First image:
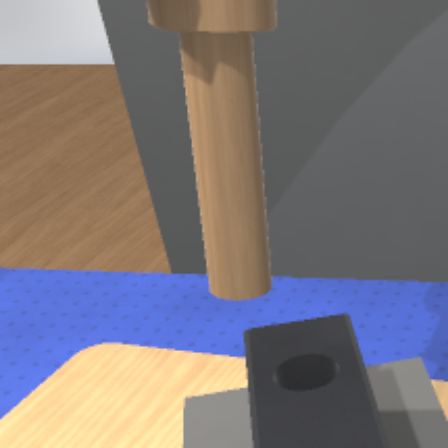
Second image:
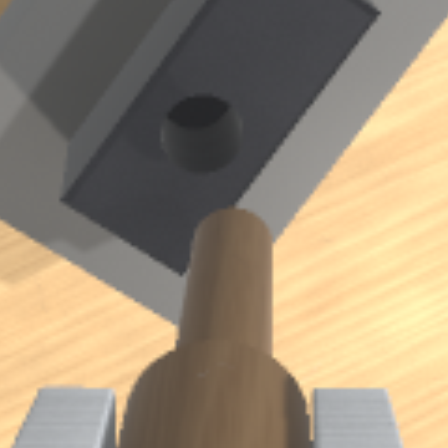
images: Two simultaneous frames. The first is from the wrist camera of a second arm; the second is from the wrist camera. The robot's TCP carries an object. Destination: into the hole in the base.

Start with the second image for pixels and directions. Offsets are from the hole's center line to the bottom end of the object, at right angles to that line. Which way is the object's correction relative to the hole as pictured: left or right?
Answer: Left
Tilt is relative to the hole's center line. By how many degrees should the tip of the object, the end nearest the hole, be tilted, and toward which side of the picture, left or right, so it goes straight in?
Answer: 7° to the left
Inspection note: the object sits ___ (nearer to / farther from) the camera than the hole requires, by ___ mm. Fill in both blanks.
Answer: Farther from, 13.2 mm
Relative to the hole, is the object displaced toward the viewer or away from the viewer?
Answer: Away from the viewer
